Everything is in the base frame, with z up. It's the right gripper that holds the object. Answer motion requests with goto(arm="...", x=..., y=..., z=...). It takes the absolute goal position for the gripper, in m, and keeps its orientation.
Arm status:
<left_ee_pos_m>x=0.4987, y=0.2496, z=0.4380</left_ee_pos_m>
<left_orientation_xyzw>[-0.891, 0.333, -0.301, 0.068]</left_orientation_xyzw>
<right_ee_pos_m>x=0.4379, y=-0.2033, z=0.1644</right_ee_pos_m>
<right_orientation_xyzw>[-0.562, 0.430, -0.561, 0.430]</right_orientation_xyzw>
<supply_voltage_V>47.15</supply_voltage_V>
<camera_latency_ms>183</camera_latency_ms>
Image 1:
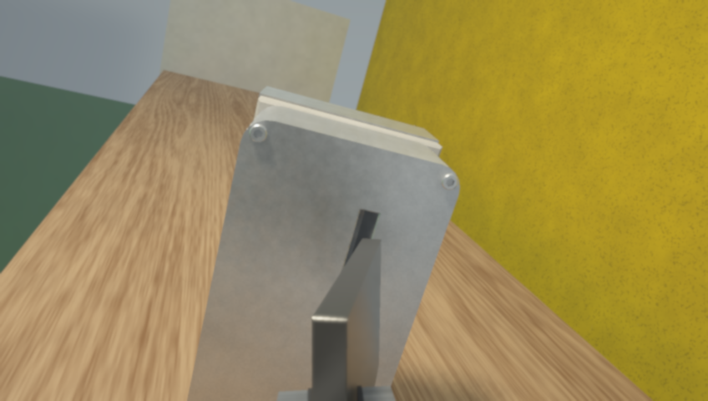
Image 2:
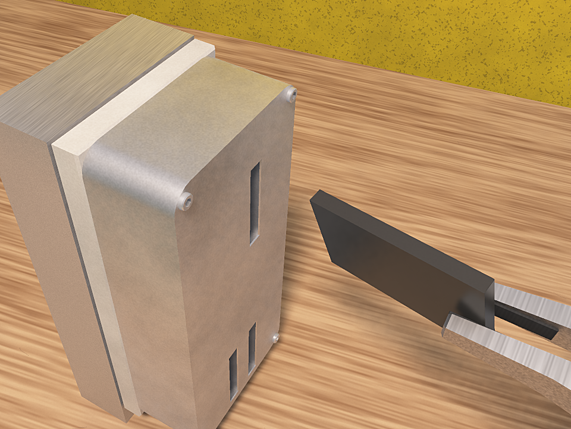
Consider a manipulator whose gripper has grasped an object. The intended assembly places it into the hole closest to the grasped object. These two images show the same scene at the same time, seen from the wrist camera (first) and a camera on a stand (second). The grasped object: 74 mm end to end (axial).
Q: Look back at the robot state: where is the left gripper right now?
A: x=0.4987, y=0.2496, z=0.4380
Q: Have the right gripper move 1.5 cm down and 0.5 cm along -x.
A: goto(arm="right", x=0.4329, y=-0.2033, z=0.1494)
